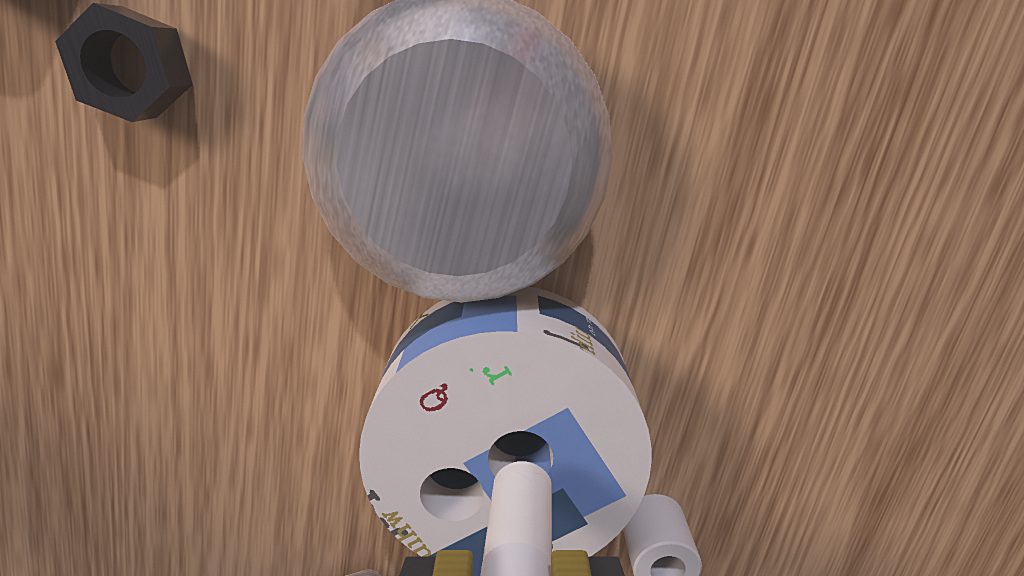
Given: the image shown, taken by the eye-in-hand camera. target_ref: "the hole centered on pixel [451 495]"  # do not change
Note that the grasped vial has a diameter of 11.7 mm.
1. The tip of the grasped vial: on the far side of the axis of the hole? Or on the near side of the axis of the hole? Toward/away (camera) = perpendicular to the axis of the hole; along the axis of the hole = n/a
near side
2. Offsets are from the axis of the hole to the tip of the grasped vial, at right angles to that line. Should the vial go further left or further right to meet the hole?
left
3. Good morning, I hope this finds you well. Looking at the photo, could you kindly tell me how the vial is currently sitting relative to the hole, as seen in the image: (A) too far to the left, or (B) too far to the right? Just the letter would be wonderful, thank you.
B
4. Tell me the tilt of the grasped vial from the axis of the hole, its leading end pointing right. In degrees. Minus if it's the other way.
4
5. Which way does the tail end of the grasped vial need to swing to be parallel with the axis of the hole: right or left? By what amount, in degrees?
4° right
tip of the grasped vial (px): [523, 483]
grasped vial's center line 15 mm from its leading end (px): [519, 535]
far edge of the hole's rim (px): [450, 521]
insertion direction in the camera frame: [0.00, -0.34, 0.94]
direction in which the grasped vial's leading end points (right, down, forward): [0.06, -0.34, 0.94]
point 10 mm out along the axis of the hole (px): [447, 526]
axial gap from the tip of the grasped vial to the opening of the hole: 8.0 mm
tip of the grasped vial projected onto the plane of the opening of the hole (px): [522, 460]
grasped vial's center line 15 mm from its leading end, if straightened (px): [524, 536]
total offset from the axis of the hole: 17.6 mm
